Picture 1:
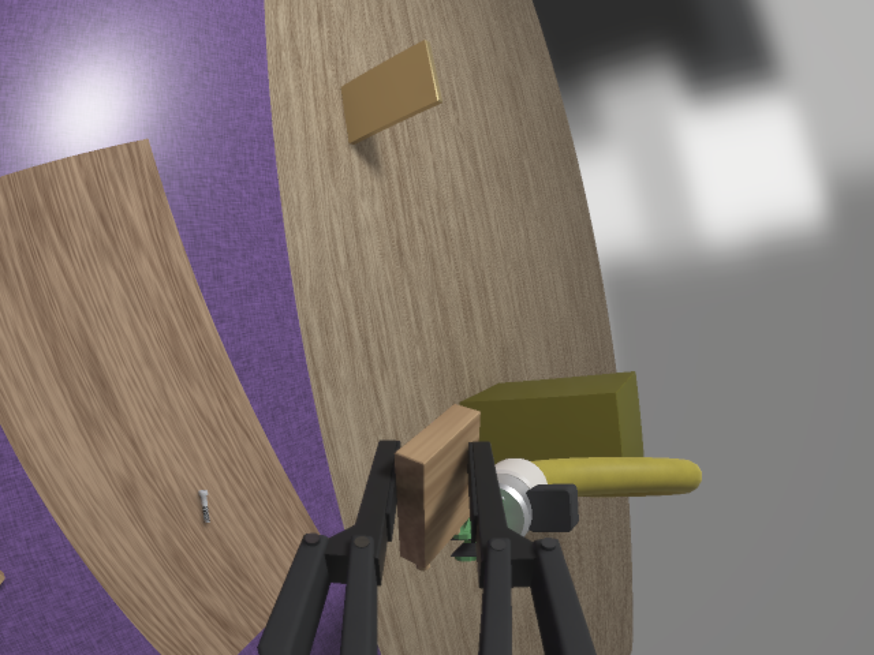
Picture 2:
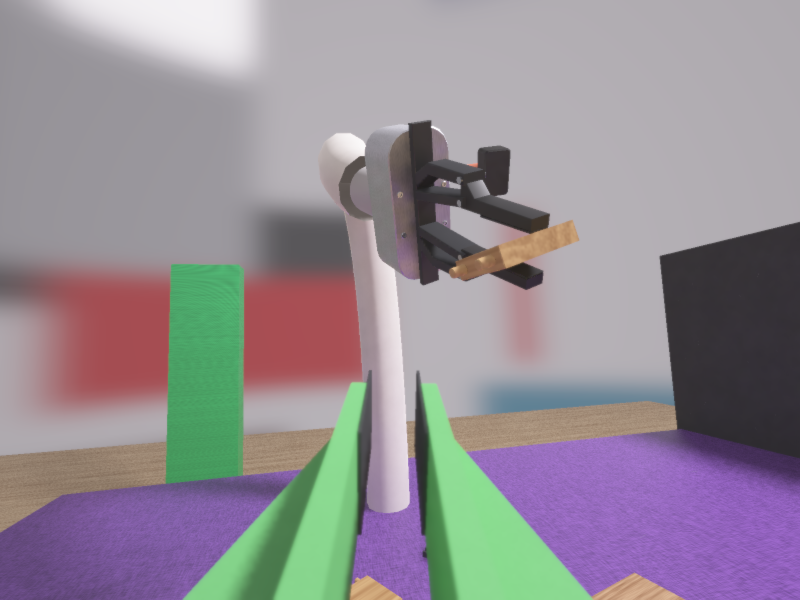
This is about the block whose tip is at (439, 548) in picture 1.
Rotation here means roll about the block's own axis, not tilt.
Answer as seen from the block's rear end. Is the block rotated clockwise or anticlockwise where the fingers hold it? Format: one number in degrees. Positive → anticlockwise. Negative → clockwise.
-31
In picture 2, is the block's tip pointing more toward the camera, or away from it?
Toward
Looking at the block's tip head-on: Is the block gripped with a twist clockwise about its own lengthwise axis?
No
